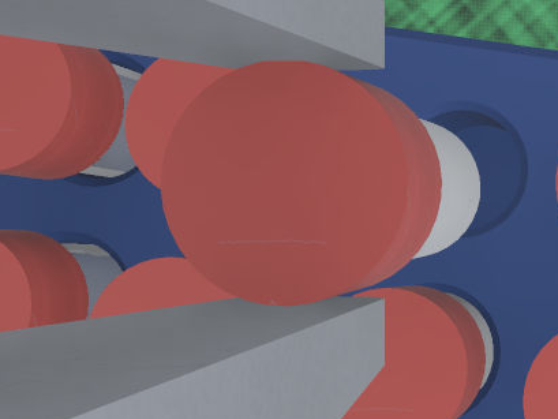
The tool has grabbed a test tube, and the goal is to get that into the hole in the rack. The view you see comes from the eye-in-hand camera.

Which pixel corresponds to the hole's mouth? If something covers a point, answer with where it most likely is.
[459, 169]

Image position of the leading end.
[413, 188]

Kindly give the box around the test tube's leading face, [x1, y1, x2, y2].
[352, 127, 474, 250]

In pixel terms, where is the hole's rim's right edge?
[519, 169]

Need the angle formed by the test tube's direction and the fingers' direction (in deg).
9.4°

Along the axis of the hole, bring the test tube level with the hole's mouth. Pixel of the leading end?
[456, 201]

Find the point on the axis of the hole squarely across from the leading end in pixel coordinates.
[416, 150]

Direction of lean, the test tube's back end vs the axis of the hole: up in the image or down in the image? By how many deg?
Down, 3.2°

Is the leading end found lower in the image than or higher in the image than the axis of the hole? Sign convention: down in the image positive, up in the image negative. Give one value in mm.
5
